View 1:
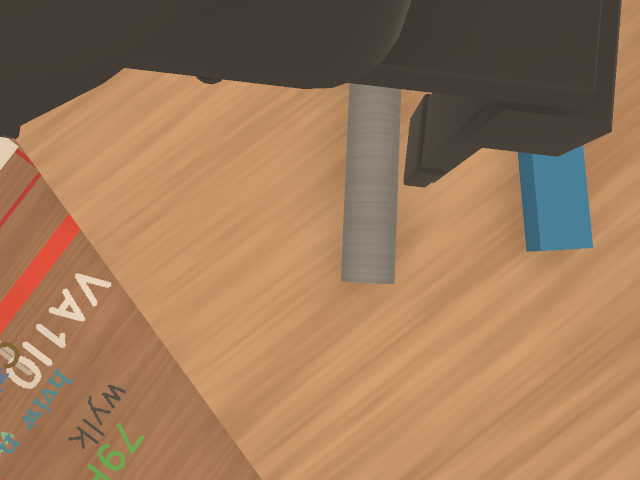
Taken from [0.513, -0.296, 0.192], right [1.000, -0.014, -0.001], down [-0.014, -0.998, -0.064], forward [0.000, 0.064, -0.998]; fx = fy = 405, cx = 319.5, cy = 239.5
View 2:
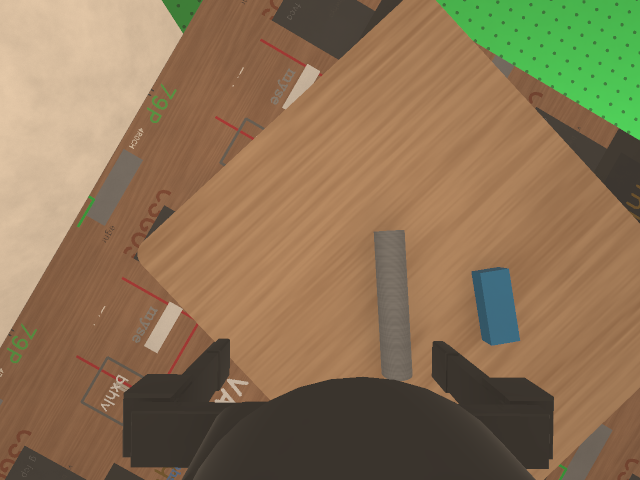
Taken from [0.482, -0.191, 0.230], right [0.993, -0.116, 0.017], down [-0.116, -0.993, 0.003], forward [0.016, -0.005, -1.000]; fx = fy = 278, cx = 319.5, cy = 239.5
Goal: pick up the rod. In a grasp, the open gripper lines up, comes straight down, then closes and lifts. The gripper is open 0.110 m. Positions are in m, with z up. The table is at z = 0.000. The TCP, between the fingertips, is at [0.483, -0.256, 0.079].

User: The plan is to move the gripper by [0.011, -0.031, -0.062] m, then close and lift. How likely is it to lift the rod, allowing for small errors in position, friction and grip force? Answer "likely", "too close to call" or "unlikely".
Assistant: unlikely

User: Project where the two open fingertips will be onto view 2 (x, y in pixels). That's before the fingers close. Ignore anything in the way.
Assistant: [274, 361] and [417, 362]

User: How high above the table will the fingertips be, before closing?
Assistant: 0.017 m
